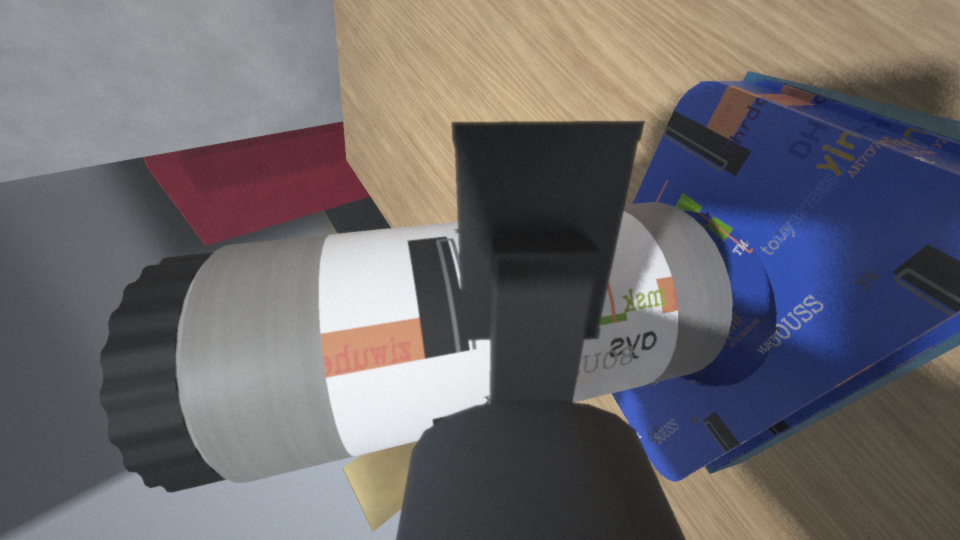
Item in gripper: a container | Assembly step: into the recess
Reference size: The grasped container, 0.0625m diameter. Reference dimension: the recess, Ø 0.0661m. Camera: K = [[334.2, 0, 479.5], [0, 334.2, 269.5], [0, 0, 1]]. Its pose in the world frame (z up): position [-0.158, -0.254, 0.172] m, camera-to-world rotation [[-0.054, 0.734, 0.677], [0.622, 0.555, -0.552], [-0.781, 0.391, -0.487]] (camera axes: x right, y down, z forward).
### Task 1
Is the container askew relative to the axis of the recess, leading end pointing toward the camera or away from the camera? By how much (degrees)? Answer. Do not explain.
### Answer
Toward, 1 degree
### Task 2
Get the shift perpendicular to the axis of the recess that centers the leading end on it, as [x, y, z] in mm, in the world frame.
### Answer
[5.0, 2.9, 1.3]
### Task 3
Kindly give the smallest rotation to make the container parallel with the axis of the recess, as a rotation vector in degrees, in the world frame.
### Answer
[-1, 0, 0]
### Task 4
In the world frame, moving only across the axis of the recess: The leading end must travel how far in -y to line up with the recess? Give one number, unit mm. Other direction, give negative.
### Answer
-2.9
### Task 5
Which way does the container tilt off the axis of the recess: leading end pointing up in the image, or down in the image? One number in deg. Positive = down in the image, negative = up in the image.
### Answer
0
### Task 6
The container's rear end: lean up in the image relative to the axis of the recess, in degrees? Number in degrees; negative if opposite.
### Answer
0
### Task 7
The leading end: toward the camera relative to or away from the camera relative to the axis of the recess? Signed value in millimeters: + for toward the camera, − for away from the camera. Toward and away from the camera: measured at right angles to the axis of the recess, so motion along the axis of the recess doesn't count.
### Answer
2.1
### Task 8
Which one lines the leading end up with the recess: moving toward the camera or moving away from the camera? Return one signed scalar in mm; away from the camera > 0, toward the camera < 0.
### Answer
2.1
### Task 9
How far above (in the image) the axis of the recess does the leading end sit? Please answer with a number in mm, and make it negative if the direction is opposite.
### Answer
5.6
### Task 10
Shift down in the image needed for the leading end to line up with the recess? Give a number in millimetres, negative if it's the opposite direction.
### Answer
5.6
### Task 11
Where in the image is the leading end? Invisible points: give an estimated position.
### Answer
(655,287)
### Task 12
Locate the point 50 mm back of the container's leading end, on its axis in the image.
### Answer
(529,308)
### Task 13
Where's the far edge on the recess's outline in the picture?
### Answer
(627,306)
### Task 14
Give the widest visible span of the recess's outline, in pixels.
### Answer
184 px
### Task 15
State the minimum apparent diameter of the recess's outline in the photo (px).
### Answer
142 px
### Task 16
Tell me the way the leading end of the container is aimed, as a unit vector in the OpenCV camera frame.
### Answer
[0.97, -0.13, 0.23]
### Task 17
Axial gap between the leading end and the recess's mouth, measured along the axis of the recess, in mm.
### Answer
12.1 mm
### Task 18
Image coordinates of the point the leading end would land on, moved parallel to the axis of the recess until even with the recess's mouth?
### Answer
(681,282)
